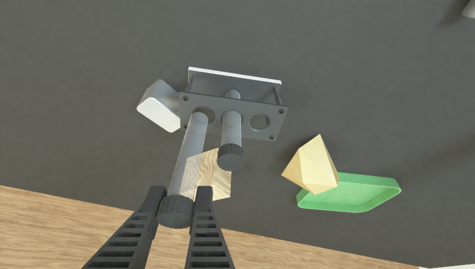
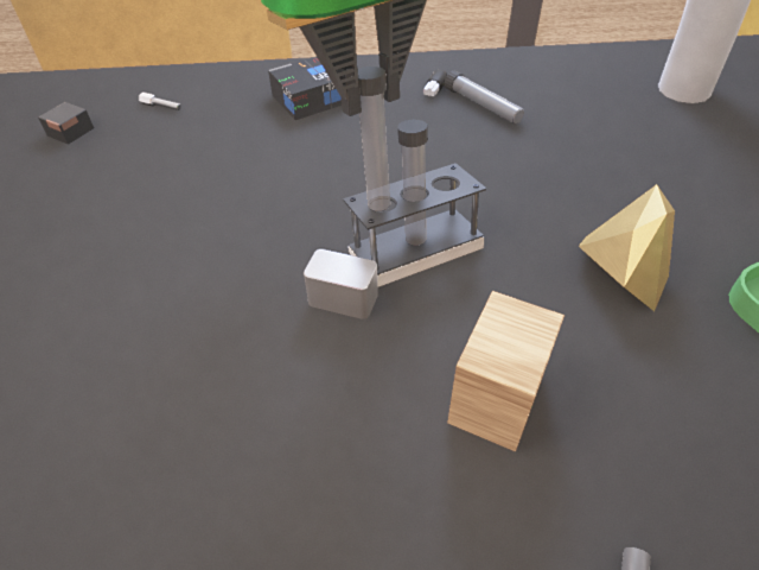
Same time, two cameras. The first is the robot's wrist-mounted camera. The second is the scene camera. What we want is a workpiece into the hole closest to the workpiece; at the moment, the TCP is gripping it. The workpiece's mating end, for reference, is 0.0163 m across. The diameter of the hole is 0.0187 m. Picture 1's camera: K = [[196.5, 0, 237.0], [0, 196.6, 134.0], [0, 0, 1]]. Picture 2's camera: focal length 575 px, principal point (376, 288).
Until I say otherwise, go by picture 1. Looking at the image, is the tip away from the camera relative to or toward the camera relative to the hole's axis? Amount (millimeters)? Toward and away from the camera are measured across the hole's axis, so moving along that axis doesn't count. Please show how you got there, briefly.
Picture 1: tip at (199, 118), hole at (203, 115)
Picture 2: tip at (379, 205), hole at (382, 203)
Let g be the gap along the axis, d the offset away from picture 1's camera, and s the offset to the right in picture 1
s ≈ -3.3 mm
In picture 1 it looks 3.6 mm out along the axis: 0.6 g + 0.8 d + 0.01 s = 3.6
In picture 2 it looks -1.0 mm out along the axis: 0.84 g - 0.53 d + 0.15 s = -1.0
Solving: g = 1.5 mm, d = 3.4 mm
Final answer: Away, 3.4 mm
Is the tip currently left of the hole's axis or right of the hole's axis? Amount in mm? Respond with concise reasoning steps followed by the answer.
Tip at (199, 118), hole at (203, 115)
Gap along the axis ≈ 1.5 mm
Pushed straight in, it lands at (199, 117)
Its miss has a component of 3.6 px left
Scale that way ≈ 1.1 px/mm
Offset = 3.6 / 1.1 = 3.3 mm
Final answer: Left, 3.3 mm
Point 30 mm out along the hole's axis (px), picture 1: (198, 137)
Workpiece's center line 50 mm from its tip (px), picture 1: (189, 159)
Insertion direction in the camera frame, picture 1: [0.00, -0.66, 0.75]
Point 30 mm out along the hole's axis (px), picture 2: (379, 167)
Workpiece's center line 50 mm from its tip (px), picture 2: (374, 141)
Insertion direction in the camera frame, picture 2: [0.07, 0.75, 0.66]
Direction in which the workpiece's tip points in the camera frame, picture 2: [0.07, 0.75, 0.66]
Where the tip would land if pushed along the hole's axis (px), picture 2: (379, 207)
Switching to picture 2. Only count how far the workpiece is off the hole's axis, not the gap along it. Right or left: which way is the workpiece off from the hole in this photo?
It's off to the left.
